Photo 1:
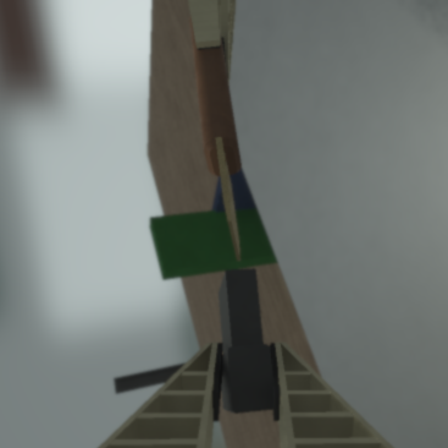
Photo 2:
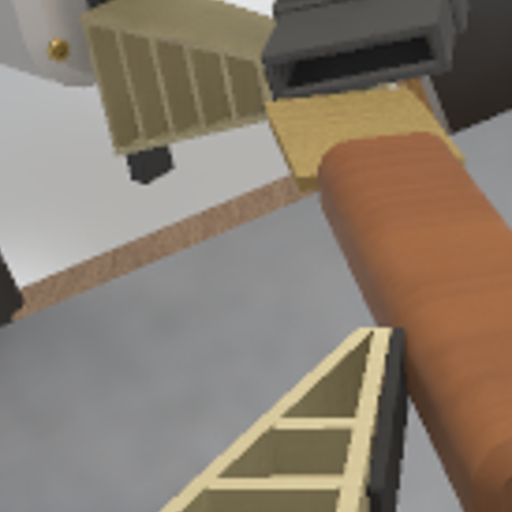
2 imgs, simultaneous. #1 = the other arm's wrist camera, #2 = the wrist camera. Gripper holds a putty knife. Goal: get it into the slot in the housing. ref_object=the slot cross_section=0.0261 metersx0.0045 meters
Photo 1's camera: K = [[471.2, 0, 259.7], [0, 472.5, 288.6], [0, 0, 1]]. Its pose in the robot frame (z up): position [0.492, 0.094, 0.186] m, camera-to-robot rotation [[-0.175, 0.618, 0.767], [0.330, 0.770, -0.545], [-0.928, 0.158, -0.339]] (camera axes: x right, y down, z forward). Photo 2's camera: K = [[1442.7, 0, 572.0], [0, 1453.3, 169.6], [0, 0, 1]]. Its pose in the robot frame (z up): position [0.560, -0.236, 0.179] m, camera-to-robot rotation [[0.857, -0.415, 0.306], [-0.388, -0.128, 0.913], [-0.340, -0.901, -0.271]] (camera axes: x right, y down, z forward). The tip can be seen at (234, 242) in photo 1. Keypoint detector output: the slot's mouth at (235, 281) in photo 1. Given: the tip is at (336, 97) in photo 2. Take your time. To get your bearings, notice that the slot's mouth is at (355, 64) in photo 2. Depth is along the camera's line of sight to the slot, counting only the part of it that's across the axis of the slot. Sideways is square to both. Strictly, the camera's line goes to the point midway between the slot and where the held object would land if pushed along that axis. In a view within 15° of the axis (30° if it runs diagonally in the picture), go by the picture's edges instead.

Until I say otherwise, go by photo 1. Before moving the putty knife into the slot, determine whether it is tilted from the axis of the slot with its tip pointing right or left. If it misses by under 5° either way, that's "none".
none
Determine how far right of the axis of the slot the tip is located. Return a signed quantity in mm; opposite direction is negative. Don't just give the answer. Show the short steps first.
Tip at (234, 242), slot at (235, 281)
Gap along the axis ≈ 12.7 mm
Pushed straight in, it lands at (237, 279)
Its miss has a component of 2.7 px right
Scale that way ≈ 3.06 px/mm
Offset = 2.7 / 3.06 = 0.9 mm
Answer: +0.9
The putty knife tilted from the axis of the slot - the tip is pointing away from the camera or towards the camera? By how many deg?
Towards, 17°
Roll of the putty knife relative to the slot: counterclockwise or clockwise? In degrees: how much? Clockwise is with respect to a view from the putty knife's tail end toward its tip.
Clockwise, 12°
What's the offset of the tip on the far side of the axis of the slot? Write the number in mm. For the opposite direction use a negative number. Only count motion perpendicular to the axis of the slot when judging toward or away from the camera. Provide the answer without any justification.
-1.8
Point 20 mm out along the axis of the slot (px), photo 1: (230, 223)
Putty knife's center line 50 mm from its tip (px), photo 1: (220, 135)
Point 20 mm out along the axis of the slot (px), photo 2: (341, 108)
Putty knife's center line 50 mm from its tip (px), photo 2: (404, 210)
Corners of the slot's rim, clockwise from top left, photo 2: (276, 67), (426, 37), (432, 61), (284, 91)
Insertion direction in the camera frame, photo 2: [-0.03, -0.41, 0.91]
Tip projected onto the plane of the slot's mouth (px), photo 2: (345, 70)
